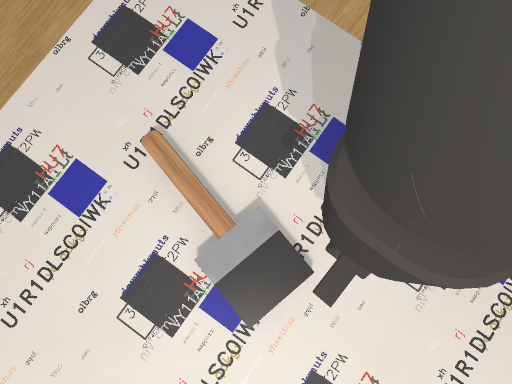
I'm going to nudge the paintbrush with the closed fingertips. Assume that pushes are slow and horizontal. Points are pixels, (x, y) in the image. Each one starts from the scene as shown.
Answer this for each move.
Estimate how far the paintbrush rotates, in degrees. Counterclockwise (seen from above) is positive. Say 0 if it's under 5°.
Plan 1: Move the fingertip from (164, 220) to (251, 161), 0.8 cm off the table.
-45
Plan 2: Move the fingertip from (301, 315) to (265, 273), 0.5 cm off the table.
0
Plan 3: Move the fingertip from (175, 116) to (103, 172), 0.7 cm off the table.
26
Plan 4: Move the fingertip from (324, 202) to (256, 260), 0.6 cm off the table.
-19
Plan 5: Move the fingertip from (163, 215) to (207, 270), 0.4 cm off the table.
14
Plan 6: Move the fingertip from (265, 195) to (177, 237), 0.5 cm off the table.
47
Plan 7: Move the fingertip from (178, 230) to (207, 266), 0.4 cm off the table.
13
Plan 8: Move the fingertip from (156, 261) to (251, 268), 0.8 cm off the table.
20
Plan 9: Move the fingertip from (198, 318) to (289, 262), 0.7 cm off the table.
35
